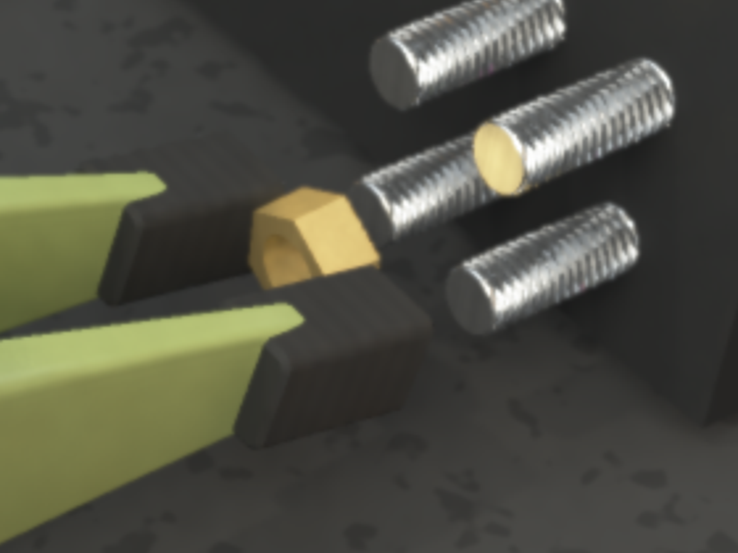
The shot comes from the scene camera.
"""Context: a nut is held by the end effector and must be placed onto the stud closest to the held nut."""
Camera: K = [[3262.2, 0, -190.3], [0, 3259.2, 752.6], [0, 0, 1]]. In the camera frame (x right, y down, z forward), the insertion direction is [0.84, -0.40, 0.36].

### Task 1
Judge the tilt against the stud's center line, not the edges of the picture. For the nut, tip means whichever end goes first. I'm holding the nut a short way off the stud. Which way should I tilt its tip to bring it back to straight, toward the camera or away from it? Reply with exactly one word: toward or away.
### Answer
away

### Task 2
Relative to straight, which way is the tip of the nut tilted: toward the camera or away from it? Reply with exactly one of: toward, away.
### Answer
toward

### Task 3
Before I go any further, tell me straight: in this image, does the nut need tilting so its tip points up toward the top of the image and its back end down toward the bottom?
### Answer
No

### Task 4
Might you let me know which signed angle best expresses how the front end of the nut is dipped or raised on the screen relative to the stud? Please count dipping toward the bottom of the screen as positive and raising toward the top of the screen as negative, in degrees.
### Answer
-2°

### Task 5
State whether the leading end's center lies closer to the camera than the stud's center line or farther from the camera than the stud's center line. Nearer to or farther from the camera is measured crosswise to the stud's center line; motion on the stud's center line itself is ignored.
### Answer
Closer

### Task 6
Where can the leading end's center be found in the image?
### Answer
(340, 247)

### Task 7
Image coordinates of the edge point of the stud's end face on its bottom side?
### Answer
(382, 249)

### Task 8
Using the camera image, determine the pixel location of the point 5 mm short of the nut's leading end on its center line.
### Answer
(289, 272)

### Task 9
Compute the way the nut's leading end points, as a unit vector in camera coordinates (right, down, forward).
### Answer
[0.85, -0.44, 0.30]

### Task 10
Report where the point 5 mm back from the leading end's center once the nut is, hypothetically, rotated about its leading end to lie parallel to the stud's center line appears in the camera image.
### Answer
(290, 268)

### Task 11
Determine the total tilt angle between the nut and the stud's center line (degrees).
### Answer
4
